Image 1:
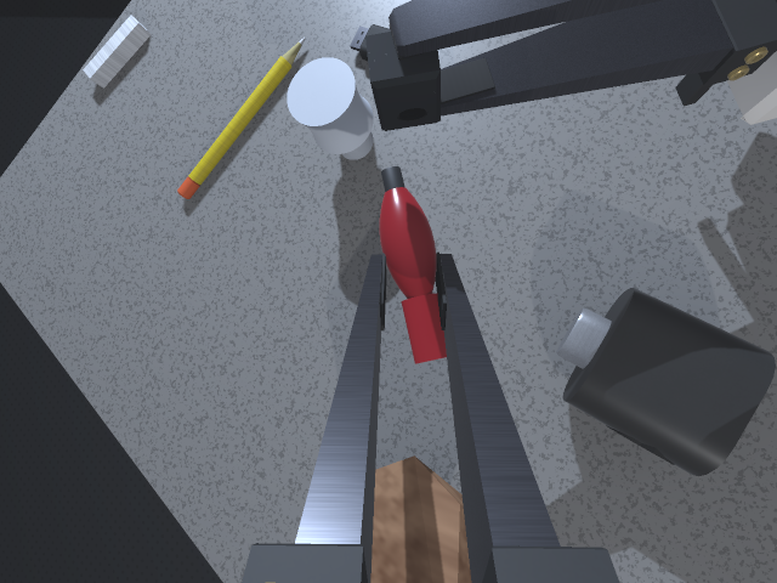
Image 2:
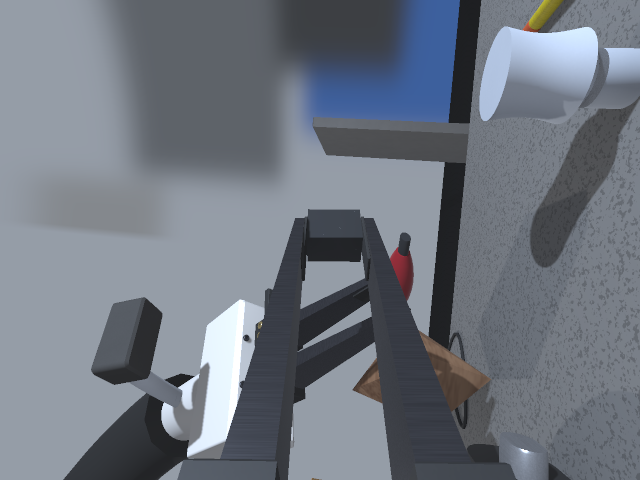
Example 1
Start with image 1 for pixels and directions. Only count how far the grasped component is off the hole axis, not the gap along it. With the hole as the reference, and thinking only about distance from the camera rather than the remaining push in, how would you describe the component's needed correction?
Closer to the camera
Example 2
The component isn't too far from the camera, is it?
Yes, it is.
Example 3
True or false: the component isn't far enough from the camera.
False
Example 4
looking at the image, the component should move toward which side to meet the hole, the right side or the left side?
the right side
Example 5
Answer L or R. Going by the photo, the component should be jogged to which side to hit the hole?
R
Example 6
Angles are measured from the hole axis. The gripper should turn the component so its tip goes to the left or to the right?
So the tip goes to the right.
